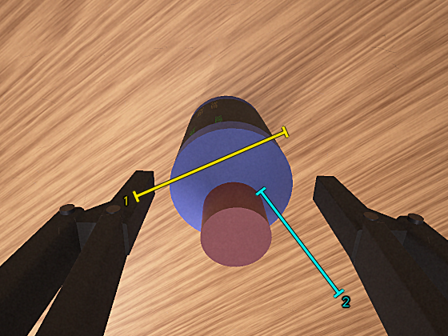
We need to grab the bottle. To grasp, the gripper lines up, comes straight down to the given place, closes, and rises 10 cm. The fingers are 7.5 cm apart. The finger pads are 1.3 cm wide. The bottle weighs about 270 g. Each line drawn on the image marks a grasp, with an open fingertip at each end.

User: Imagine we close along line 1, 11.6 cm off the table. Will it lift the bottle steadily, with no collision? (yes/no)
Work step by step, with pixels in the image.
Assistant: Open fingertips: (136, 196) and (285, 131)
Way in: clear.
The fingers overlap it by 0.1 cm from their tips.
They meet a corner or a slope.
That's too steep for friction to hold.
Answer: no
